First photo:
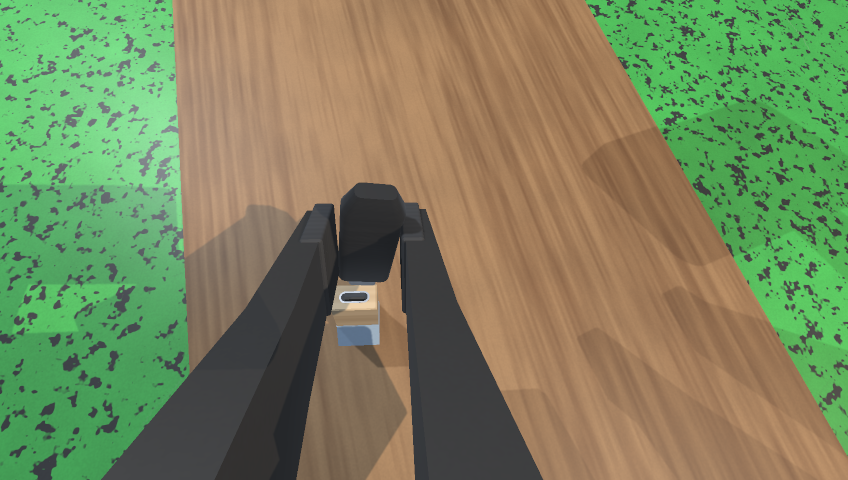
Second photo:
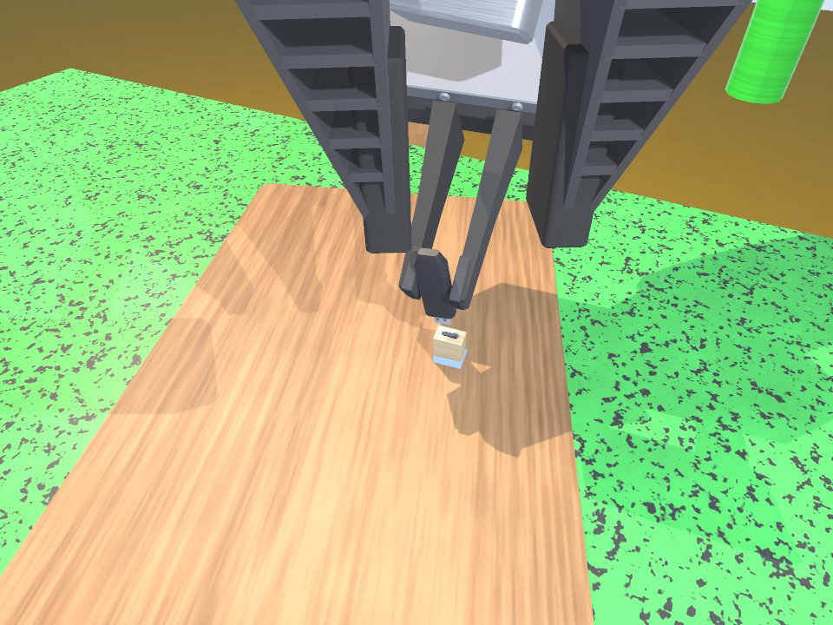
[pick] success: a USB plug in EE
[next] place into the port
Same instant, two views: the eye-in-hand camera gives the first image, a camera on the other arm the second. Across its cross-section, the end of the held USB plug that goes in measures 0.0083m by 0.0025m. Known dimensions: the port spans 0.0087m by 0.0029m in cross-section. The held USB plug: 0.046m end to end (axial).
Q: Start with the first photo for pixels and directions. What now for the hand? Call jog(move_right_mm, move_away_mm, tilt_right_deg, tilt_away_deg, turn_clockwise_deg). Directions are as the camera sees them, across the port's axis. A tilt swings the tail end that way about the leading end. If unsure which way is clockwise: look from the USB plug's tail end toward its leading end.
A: jog(-3.4, -0.1, -8, 2, 0)
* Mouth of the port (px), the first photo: [354, 297]
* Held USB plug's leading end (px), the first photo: [362, 281]
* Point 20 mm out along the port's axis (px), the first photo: [347, 269]
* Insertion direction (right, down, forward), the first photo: [-0.06, 0.52, 0.85]
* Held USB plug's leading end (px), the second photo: [442, 322]
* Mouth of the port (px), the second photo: [449, 334]
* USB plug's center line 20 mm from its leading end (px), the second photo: [437, 293]
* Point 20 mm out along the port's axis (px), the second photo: [450, 308]
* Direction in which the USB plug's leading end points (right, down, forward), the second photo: [0.17, 0.67, 0.73]
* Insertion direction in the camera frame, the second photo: [0.04, 0.64, 0.77]
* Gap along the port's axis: 9.7 mm
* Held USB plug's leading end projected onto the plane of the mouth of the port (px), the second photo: [443, 334]
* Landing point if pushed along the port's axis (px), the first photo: [364, 294]
